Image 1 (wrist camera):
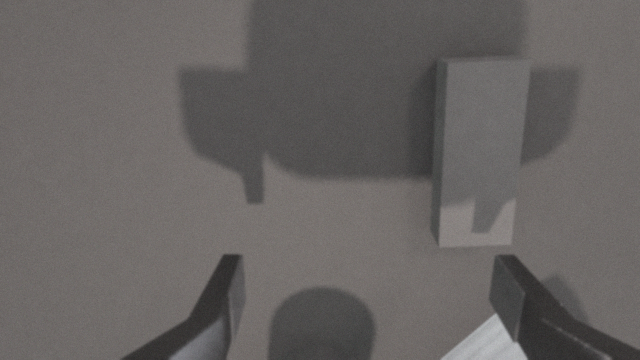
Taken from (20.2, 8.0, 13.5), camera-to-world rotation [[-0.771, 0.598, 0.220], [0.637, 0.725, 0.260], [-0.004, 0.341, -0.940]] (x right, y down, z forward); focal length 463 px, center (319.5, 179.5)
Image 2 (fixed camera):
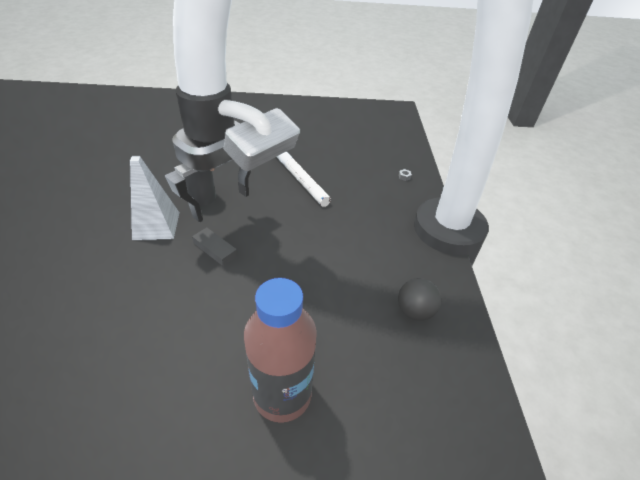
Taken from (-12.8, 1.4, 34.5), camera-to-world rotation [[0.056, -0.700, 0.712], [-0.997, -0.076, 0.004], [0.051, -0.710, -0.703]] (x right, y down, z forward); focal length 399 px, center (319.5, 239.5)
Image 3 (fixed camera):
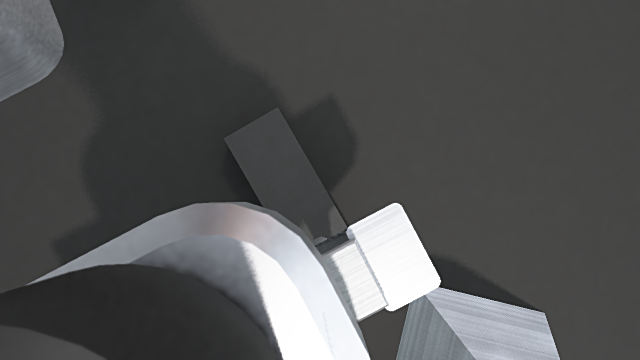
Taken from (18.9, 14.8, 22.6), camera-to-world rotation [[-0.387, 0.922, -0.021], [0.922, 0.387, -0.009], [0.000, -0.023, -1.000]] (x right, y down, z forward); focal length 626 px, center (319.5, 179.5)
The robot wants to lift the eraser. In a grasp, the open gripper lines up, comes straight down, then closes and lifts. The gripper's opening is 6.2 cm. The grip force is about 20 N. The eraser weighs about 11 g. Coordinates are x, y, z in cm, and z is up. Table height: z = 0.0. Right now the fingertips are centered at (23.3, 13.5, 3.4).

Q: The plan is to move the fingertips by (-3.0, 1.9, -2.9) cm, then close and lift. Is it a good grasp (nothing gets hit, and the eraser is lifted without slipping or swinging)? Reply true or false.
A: true

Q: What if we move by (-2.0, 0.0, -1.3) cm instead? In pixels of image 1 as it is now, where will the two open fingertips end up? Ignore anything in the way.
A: (307, 210) and (539, 210)

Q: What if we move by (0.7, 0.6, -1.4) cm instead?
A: (248, 277) and (464, 278)

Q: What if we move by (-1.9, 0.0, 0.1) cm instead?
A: (302, 236) and (560, 236)
